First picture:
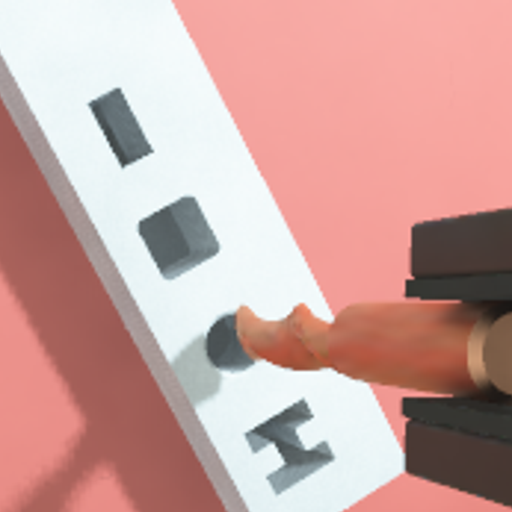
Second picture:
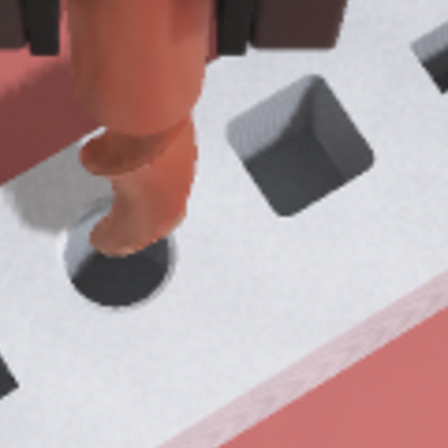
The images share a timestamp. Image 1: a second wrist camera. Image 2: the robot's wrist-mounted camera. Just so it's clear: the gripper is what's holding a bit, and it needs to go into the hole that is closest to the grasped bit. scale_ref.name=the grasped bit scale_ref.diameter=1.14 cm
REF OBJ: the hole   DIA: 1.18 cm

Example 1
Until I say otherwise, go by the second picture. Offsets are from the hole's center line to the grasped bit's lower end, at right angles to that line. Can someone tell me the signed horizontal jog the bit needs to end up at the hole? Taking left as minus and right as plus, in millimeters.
-2.8 mm
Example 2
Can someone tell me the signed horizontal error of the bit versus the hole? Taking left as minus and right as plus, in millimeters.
+2.8 mm
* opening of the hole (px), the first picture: (235, 343)
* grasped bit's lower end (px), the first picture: (250, 333)
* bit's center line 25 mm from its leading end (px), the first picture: (300, 336)
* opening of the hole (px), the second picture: (116, 253)
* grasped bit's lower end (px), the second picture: (138, 224)
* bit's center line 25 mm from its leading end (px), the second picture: (138, 154)
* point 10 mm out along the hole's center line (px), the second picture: (112, 230)
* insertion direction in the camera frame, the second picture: [0.03, 0.31, 0.95]
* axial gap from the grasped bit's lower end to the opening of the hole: 0.0102 m
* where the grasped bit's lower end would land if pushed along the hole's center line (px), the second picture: (141, 248)
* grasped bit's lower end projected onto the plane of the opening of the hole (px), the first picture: (233, 330)
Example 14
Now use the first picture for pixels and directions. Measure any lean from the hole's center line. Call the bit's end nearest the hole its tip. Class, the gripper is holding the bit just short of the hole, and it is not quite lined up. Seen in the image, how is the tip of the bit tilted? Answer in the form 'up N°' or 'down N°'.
down 2°
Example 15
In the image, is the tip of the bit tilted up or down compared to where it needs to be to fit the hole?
down
